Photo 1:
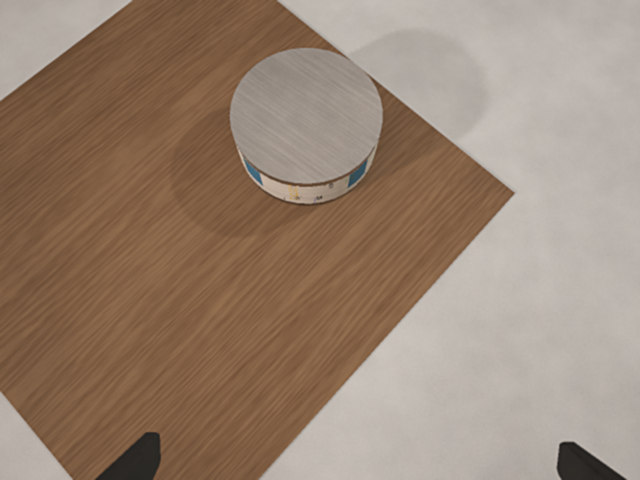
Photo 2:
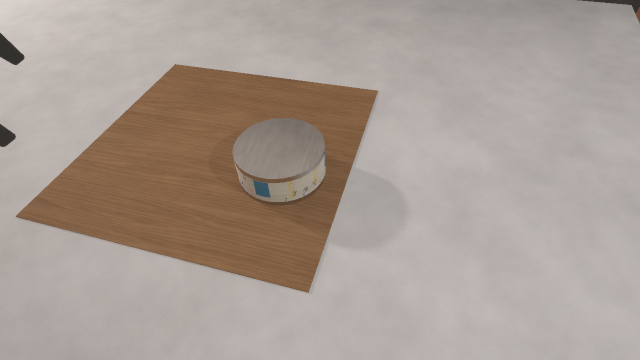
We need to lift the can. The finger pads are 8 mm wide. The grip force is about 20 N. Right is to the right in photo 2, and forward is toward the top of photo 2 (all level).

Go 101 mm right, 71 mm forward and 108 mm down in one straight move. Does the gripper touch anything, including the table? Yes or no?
No
